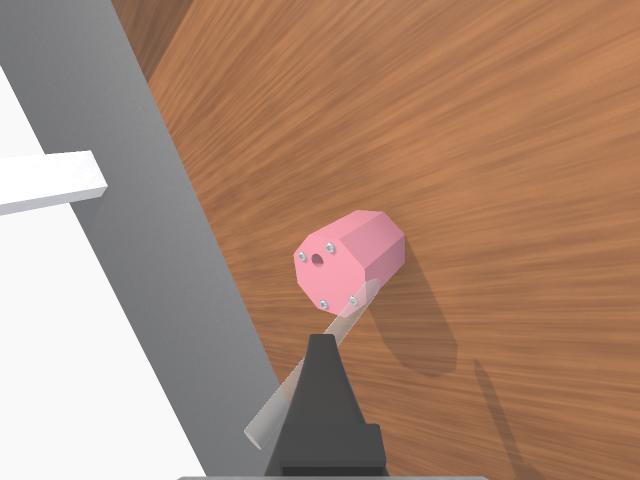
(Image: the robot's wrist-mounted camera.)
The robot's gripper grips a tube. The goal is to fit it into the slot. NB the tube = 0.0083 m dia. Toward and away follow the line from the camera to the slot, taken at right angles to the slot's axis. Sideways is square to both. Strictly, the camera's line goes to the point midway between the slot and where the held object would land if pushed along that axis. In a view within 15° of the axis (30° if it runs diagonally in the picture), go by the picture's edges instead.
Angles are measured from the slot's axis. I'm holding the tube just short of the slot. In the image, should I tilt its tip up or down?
Down
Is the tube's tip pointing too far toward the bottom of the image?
No
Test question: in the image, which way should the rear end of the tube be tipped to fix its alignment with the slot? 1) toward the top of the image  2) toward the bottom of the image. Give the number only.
1
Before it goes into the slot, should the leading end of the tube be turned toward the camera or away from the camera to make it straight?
away
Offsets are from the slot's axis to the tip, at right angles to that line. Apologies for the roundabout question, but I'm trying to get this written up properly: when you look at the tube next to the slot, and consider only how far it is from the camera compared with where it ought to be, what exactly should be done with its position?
Move it farther from the camera
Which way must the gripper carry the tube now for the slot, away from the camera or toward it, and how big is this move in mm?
Away from the camera, 31 mm.
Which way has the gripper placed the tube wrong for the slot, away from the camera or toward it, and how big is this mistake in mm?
Toward the camera, 31 mm.
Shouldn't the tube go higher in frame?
Yes
